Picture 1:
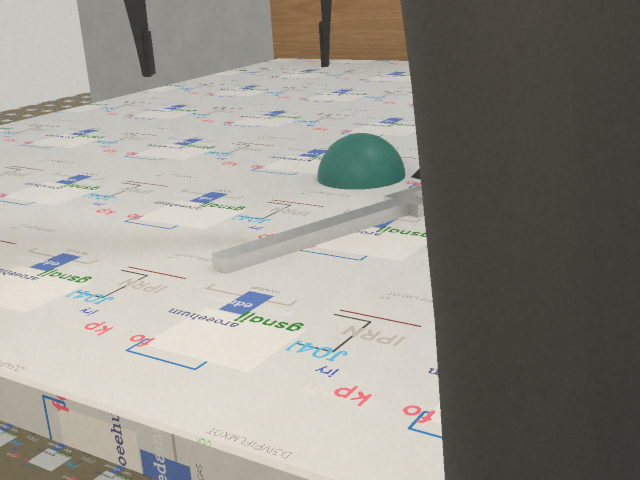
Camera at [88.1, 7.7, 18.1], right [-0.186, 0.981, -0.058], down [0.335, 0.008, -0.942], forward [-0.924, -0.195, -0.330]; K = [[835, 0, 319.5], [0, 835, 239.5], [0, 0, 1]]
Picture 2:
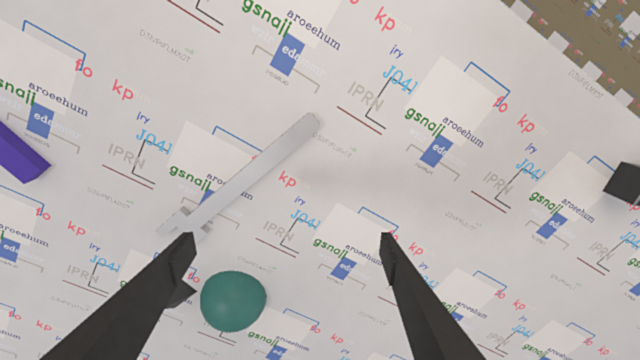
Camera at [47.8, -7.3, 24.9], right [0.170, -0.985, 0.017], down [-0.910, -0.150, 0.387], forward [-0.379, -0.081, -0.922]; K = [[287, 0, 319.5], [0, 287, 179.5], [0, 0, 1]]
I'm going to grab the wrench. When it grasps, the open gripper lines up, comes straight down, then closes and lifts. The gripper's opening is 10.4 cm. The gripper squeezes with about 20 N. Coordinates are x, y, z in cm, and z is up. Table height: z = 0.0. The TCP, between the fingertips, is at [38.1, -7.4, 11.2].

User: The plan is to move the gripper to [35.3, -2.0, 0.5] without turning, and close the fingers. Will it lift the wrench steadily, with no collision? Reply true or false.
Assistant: true

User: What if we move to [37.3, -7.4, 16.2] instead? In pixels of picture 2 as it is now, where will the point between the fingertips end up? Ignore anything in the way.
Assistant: [275, 328]

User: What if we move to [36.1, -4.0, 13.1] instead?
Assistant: [215, 288]

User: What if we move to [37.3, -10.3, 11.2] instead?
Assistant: [336, 260]

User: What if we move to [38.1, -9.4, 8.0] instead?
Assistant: [321, 218]
